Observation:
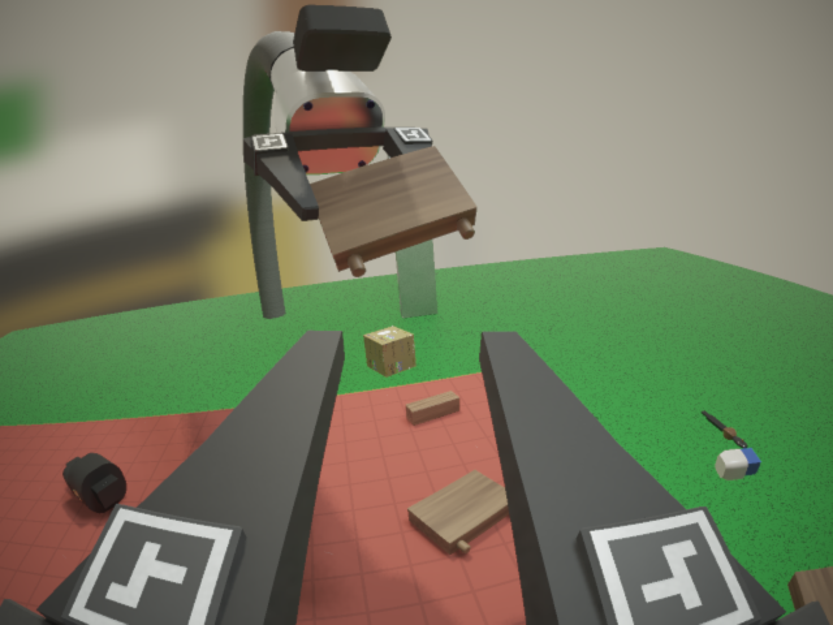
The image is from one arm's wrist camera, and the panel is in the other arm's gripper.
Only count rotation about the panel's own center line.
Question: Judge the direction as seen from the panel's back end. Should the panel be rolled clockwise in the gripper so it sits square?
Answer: No

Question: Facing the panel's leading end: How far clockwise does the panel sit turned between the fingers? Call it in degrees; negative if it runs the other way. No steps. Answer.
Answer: -16

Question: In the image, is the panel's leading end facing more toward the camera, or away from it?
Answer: Toward

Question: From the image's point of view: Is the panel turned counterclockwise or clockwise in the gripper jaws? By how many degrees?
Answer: Counterclockwise, 16°
